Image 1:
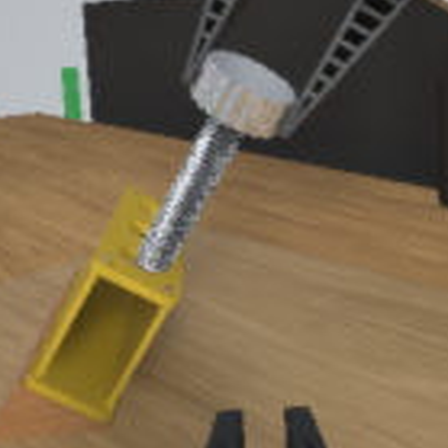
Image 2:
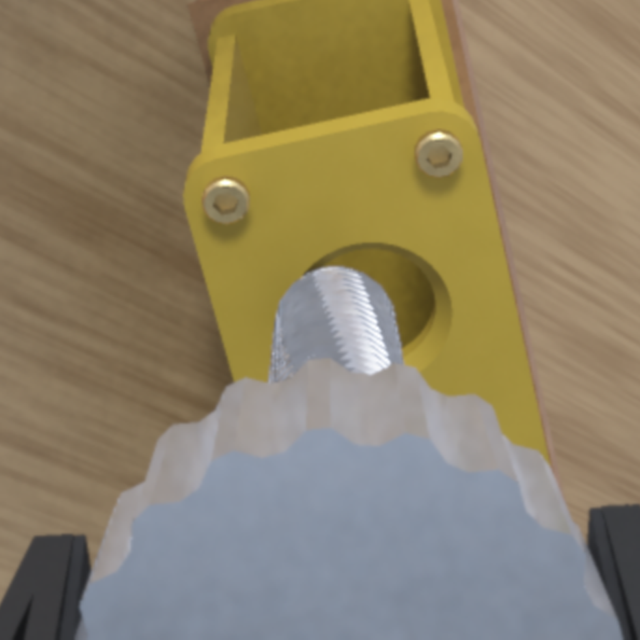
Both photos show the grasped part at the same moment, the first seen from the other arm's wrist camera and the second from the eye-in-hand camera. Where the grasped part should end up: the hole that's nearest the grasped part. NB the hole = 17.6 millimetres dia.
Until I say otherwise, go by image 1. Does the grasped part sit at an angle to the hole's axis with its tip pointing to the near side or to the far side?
far side
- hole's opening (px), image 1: [141, 260]
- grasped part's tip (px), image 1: [152, 261]
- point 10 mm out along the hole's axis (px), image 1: [152, 240]
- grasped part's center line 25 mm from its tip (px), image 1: [177, 217]
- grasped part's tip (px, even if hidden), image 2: [334, 324]
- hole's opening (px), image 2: [370, 316]
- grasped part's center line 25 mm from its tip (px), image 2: [336, 384]
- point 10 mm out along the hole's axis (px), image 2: [374, 357]
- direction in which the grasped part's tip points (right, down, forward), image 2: [-0.02, -0.04, 1.00]
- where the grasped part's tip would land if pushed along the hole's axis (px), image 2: [334, 316]
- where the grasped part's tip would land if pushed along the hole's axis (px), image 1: [150, 265]
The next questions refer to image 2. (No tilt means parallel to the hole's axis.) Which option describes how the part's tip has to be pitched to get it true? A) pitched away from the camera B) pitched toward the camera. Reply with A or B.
B
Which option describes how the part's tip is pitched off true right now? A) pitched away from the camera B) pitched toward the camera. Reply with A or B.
A
